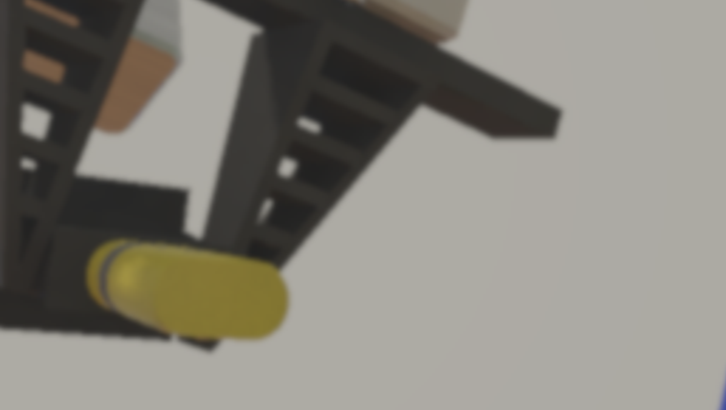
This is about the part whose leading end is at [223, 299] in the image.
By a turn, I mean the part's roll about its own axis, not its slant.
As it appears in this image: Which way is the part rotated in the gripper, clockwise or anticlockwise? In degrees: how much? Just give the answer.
anticlockwise, 12 degrees
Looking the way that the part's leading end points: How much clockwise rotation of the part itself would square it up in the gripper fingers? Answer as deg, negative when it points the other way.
-12
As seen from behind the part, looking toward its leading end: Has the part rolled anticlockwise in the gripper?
no
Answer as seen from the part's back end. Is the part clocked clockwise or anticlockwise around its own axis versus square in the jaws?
clockwise
